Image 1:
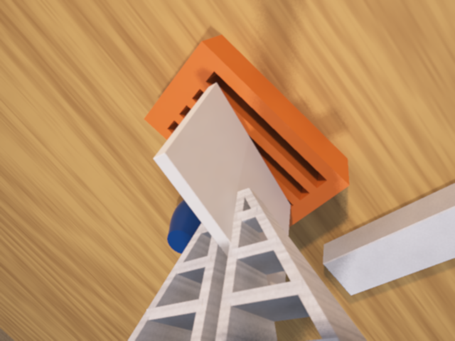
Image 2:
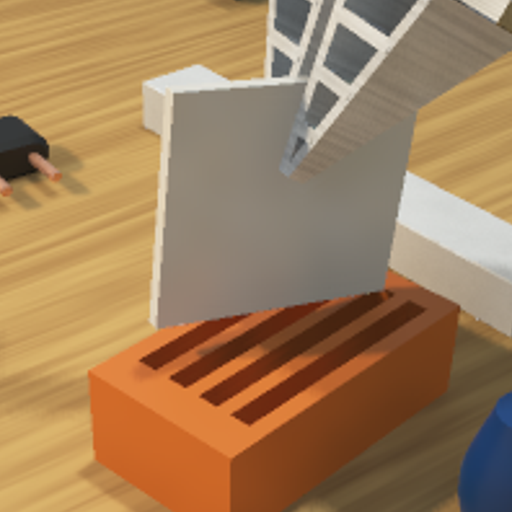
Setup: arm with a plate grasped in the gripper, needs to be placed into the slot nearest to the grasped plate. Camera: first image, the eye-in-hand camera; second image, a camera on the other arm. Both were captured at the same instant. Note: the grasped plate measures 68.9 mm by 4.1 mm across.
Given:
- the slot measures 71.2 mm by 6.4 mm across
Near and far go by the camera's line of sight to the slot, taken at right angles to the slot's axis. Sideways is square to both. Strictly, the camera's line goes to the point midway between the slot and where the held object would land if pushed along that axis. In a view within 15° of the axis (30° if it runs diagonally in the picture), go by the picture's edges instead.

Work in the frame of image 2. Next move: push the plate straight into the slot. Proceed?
Not yet. Tilt the plate's back end 5° to the left and 5° nearer to the camera, pivoting on its leading end. Roll it 19° anticlockwise, as seen from its back end. Shift the plate 1.6 mm nearer to the camera. Then slide it straight in.
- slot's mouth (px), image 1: (251, 146)
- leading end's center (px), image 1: (252, 150)
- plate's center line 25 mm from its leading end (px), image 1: (244, 180)
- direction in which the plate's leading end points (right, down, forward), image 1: [0.19, -0.52, 0.83]
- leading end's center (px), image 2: (271, 305)
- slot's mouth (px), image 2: (272, 325)
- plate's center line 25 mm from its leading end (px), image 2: (282, 218)
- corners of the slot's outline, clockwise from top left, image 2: (167, 377), (348, 270), (365, 279), (185, 388)
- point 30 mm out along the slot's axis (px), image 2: (276, 225)
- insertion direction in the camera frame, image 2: [-0.02, 0.76, 0.65]
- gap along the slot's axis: 5.2 mm
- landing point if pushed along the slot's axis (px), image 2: (270, 322)
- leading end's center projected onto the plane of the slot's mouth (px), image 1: (255, 146)
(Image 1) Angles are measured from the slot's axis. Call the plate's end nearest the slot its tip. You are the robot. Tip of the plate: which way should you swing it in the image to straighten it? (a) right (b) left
a
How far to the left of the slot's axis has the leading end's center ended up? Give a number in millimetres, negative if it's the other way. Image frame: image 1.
-1.3
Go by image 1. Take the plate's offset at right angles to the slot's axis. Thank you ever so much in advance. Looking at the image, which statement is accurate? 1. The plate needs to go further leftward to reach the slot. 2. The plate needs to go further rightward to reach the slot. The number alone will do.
1
